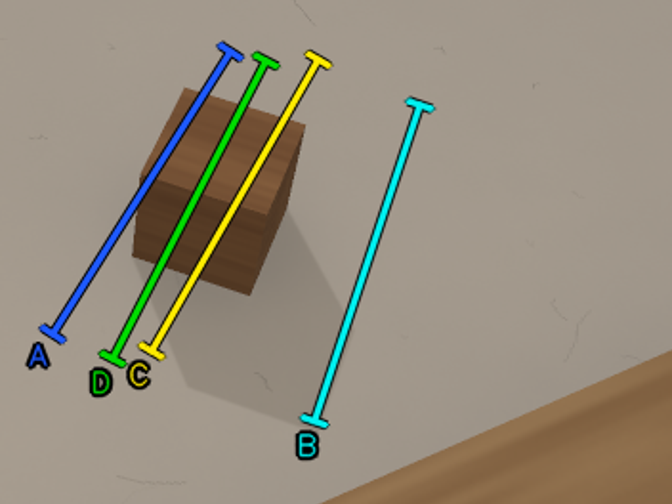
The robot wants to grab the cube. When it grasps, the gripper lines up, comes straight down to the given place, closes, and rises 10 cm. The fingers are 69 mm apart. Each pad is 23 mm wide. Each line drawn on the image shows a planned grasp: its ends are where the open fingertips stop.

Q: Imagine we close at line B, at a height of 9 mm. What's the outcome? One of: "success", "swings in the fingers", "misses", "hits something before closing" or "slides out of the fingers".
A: misses
